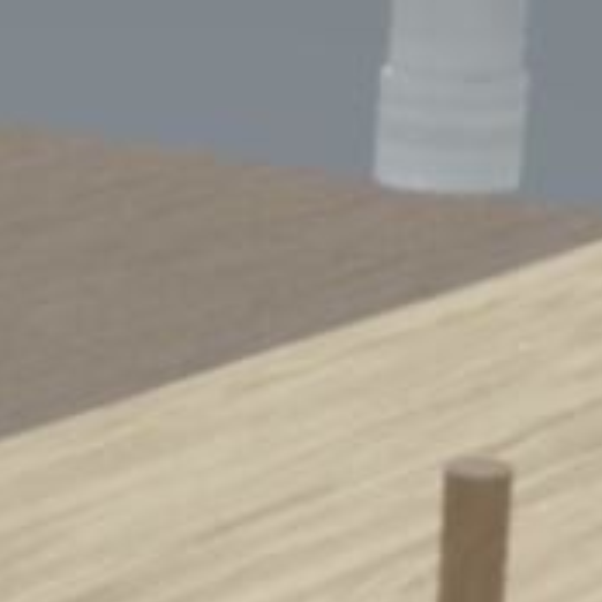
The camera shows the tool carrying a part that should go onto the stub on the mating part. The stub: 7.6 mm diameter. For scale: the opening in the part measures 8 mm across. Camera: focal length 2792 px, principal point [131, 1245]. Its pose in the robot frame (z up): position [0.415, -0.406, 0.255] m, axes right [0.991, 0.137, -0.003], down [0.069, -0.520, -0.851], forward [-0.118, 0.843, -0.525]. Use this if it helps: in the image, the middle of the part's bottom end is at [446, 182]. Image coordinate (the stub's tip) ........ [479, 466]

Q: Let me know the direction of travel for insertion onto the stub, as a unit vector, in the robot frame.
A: [0.00, 0.00, -1.00]

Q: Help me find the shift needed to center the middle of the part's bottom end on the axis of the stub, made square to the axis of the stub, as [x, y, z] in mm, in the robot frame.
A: [5.1, 2.9, 0.0]

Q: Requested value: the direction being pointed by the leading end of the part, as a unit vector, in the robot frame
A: [-0.02, -0.03, -1.00]

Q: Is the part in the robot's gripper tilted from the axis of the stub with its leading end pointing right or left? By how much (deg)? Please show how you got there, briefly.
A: Leading end at [446, 182]
10 mm back along its center line: [454, 78]
If it were straight, that would be at [451, 78]
The difference has a component of 2.3 px right
At about 9.91 px/mm, that's 2.3 / 9.91 = 0.2 mm
Its rear end leans asin(0.2 / 10) = 1° that way, so its leading end points left
Final answer: 1° left

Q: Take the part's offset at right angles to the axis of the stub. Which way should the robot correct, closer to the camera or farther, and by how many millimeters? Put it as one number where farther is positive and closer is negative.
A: +2.8 mm

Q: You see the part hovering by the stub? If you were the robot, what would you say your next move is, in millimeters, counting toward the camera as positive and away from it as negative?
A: -2.8 mm

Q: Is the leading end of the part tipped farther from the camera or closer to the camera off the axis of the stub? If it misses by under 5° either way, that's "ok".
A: ok

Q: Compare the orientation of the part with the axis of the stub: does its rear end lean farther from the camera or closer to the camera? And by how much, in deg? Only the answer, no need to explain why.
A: 2° farther

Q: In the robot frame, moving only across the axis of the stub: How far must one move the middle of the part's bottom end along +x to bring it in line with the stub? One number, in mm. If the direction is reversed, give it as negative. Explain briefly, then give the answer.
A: Move right ≈ 5.2 mm, along [1.00, 0.02, 0.00]
Move farther from the camera ≈ 2.8 mm, along [-0.02, 1.00, 0.00]
x: 5.2 × 1.0 + 2.8 × -0.02 = 5.1 mm
Final answer: 5.1
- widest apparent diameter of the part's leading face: 143 px
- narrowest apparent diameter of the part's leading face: 24 px
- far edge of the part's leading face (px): [447, 170]
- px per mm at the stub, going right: 9.2
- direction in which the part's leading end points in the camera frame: [-0.02, 0.86, 0.50]

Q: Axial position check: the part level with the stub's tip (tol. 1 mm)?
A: no
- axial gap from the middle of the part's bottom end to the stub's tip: 30.1 mm
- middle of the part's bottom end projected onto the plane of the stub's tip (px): [430, 472]
